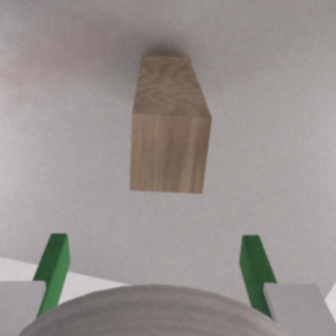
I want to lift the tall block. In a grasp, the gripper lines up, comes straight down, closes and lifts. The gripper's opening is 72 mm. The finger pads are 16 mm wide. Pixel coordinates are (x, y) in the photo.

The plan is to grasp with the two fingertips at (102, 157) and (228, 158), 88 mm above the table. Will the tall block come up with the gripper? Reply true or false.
true
